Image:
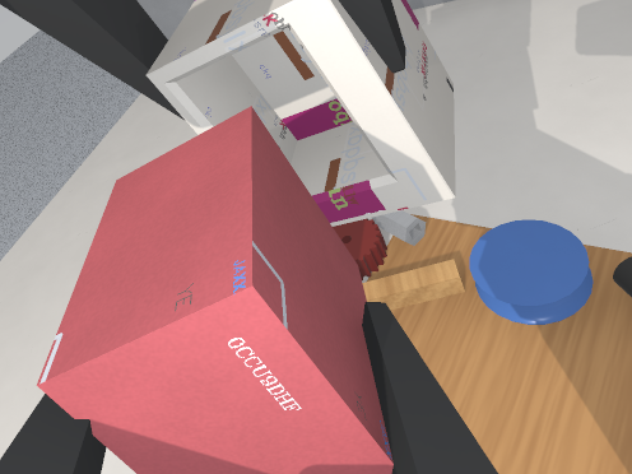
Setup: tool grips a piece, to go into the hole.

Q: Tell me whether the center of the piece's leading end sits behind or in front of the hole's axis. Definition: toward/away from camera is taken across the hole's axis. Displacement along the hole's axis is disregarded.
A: behind
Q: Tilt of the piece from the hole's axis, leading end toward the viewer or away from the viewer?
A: away
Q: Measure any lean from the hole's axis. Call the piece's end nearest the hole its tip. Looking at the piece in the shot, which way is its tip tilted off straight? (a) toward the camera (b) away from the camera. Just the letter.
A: b
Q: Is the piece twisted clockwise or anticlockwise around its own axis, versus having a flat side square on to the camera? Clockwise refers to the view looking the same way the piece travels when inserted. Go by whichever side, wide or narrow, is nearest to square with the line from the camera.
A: anticlockwise
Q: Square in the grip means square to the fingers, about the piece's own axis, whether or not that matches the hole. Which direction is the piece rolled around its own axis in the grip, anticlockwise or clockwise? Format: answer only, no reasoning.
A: anticlockwise
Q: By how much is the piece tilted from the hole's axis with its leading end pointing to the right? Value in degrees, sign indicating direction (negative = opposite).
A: -10.7
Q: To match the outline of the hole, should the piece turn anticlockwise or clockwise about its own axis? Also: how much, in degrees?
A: 2.6° anticlockwise
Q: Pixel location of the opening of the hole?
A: (281, 132)
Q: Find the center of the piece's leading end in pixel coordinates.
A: (242, 224)
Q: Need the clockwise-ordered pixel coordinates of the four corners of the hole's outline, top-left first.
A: (173, 86), (286, 32), (388, 178), (278, 209)
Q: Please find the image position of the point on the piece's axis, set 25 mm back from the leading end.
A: (240, 296)
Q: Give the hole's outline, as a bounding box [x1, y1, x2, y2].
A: [173, 32, 388, 209]
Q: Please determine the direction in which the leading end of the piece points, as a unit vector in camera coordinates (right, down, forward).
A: [0.00, -0.45, 0.89]
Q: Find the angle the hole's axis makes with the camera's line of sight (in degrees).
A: 43.4
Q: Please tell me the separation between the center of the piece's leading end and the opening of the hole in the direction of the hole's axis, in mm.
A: 33.4
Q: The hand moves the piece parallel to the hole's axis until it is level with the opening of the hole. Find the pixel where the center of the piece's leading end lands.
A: (271, 136)
